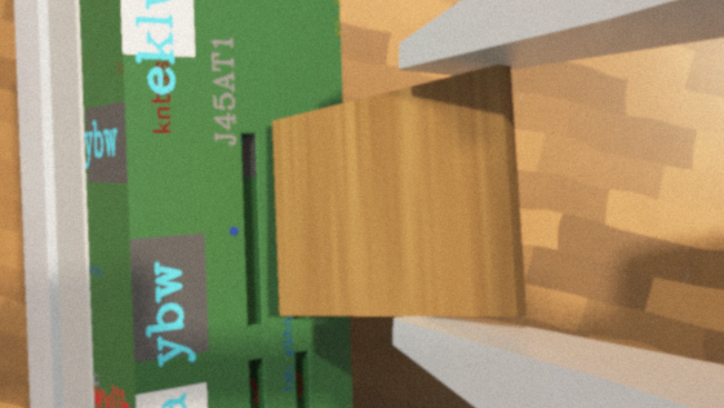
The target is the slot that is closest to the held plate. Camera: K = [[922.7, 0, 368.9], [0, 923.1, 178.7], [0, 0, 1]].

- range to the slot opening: 22.6 cm
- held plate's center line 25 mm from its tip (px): (351, 208)

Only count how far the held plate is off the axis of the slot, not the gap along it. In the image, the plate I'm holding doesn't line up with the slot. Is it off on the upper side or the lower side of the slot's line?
upper

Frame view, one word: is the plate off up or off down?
up
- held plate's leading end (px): (281, 217)

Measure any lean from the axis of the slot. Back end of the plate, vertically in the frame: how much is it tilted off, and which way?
7°, up

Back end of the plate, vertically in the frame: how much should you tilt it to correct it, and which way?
7°, down
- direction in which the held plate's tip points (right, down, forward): [-0.68, 0.11, 0.72]

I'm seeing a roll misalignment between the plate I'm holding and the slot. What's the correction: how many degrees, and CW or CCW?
4° CCW

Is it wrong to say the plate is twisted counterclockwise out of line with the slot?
Yes
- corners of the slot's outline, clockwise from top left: (241, 133), (255, 133), (262, 323), (248, 325)
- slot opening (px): (252, 229)

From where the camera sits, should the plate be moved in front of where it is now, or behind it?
in front

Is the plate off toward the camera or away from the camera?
away from the camera
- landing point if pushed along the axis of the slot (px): (263, 216)
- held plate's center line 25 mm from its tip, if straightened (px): (338, 221)
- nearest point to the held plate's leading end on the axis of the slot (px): (269, 231)

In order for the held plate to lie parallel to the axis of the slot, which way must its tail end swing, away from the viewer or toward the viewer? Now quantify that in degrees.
8 deg toward

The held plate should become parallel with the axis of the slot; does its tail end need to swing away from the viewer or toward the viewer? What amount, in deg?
8 deg toward
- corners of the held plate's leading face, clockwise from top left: (272, 121), (282, 122), (290, 314), (279, 315)
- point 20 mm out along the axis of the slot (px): (293, 233)
